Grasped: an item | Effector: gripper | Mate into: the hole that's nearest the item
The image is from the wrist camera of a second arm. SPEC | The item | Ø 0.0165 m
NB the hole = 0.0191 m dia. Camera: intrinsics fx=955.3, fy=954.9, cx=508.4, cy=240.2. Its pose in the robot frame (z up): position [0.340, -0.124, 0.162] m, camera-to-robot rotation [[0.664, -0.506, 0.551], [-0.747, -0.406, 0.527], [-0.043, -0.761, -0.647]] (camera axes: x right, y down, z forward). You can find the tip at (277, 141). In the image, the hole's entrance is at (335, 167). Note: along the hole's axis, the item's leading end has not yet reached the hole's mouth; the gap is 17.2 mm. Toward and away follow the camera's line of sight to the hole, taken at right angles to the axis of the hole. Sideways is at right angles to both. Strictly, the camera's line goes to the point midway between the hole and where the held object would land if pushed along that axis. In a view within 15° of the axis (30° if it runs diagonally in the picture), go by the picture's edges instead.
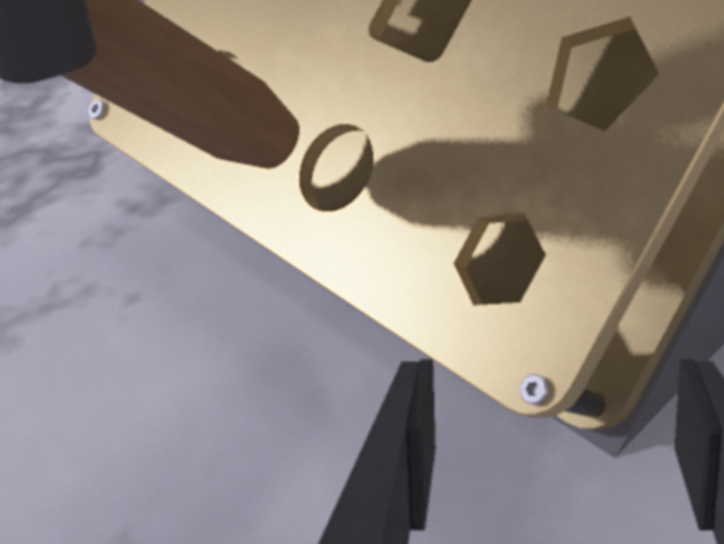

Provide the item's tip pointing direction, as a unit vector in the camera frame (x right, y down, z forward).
[0.54, 0.35, 0.77]
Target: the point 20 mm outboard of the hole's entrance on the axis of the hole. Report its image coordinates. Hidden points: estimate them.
(268, 133)
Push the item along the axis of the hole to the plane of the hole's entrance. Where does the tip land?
(334, 170)
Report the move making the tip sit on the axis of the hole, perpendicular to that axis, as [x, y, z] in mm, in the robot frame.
[0.4, 0.1, 0.4]
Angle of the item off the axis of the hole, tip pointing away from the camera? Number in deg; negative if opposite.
-8
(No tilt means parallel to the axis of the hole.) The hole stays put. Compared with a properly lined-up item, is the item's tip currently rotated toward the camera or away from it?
The tip is rotated 8° toward the camera.
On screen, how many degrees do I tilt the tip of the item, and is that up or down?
3°, up
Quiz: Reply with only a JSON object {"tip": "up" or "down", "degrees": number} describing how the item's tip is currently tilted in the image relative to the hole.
{"tip": "down", "degrees": 3}
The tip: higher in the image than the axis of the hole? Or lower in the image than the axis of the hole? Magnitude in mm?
0.6 mm lower
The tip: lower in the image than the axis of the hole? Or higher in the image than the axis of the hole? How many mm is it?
0.6 mm lower
